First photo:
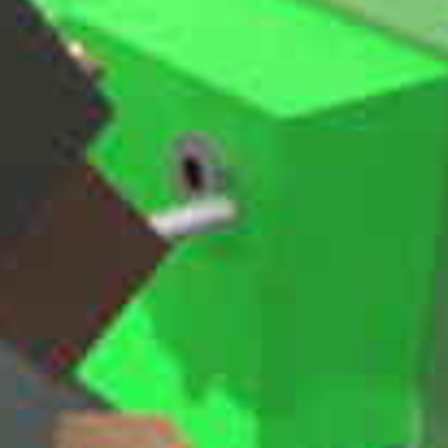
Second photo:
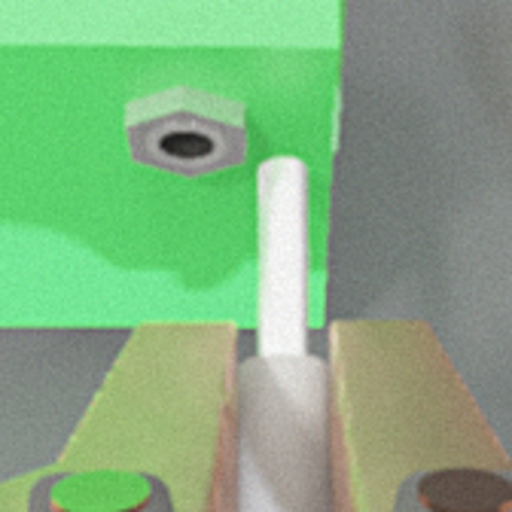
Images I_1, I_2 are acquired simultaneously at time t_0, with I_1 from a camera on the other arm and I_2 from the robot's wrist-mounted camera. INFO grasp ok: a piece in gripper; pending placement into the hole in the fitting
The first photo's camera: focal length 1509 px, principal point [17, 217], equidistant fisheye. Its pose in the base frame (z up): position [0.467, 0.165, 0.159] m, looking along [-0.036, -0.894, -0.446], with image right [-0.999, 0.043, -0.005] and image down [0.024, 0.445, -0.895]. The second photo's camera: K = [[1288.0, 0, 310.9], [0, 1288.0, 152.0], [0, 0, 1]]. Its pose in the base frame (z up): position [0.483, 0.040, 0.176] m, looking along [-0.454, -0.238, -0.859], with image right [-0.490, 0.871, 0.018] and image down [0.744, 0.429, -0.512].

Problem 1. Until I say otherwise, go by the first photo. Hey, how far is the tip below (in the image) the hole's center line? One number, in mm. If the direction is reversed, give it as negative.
5.2
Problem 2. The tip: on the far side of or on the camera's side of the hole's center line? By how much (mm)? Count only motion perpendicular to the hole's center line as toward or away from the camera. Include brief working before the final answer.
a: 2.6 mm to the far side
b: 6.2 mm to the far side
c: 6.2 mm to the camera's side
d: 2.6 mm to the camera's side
The first photo: tip at [228, 210], hole at [193, 173]
The second photo: tip at [283, 164], hole at [186, 145]
Let g be the gap along the axis, d the offset away from the first photo's camera, and s the offset downward in the first photo
s ≈ 5.2 mm
In the first photo it looks -2.7 mm out along the axis: 0.82 g + 0.57 d - 0.01 s = -2.7
In the second photo it looks 8.1 mm across the axis (right is positive): -0.8 d + 0.6 s = 8.1
Solving: g = 1.1 mm, d = -6.2 mm
Answer: c
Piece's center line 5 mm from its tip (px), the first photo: [193, 221]
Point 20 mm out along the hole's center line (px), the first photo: [50, 214]
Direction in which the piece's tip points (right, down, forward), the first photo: [0.84, -0.25, 0.47]
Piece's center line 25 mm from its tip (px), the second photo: [283, 460]
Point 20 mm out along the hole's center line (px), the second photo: [173, 373]
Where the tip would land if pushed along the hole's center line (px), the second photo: [283, 152]
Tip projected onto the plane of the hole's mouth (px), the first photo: [235, 207]
